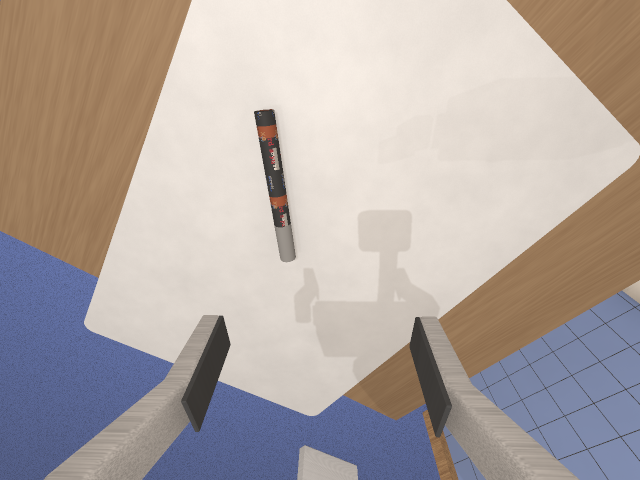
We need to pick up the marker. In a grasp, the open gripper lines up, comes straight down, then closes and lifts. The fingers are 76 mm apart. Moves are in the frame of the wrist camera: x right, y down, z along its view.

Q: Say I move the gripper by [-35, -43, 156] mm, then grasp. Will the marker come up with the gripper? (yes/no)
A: no
